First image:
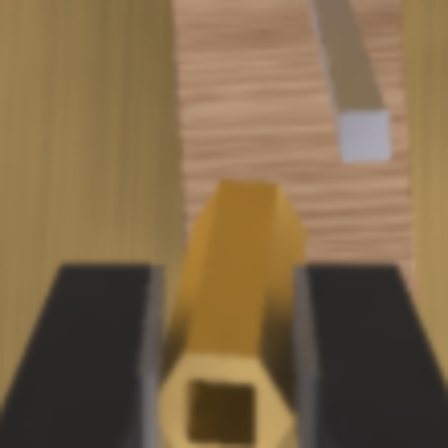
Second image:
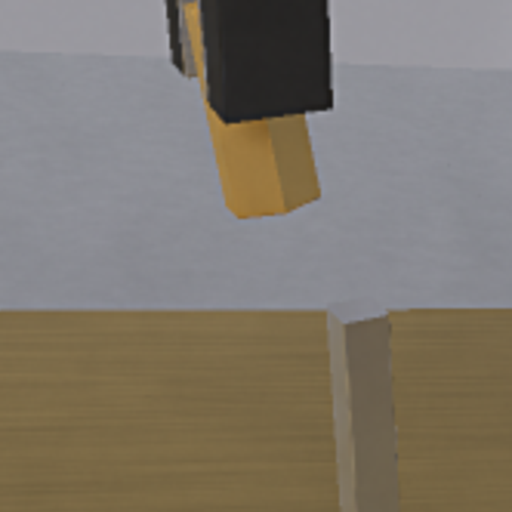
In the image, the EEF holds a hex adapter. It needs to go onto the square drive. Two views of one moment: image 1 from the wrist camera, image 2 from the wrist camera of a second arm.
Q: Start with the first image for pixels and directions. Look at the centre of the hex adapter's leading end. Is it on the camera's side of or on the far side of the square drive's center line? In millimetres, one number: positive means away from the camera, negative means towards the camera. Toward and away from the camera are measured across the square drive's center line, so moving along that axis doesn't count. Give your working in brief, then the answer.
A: The first image: leading end at (250, 226), square drive at (364, 136)
The second image: leading end at (273, 203), square drive at (357, 309)
Let g be the gap along the axis, d the offset away from the first image's camera, and s the offset to the right in the first image
s ≈ -15.8 mm
In the first image it looks 6.1 mm out along the axis: 0.42 g + 0.9 d + 0.11 s = 6.1
In the second image it looks 14.5 mm out along the axis: 0.91 g - 0.18 d - 0.38 s = 14.5
Solving: g = 10.1 mm, d = 4.0 mm
Answer: 4.0
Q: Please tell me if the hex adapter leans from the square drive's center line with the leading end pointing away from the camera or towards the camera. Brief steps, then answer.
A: If it were straight, the hex adapter would be seen about 28° from end-on
It's seen about 34° from end-on
Its rear end leans 34 - 28 = 6° away from the camera, so its leading end points towards the camera
Answer: Towards
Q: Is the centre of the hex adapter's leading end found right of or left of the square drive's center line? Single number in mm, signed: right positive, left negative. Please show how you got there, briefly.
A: Leading end at (250, 226), square drive at (364, 136)
Gap along the axis ≈ 10.3 mm
Pushed straight on, it lands at (248, 185)
Its miss has a component of 122.4 px left
Scale that way ≈ 7.77 px/mm
Offset = 122.4 / 7.77 = 15.8 mm
Answer: -15.8
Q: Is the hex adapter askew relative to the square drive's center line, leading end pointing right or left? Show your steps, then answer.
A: Leading end at (250, 226)
20 mm back along its center line: (231, 347)
If it were straight, that would be at (253, 328)
The difference has a component of 25.0 px left
At about 9.82 px/mm, that's 25.0 / 9.82 = 2.5 mm
Its rear end leans asin(2.5 / 20) = 7° that way, so its leading end points right
Answer: Right
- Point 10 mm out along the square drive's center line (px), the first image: (375, 173)
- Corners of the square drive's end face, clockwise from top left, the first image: (338, 113), (388, 110), (390, 159), (341, 162)
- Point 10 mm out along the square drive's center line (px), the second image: (352, 235)
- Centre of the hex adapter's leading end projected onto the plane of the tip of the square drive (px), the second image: (279, 274)
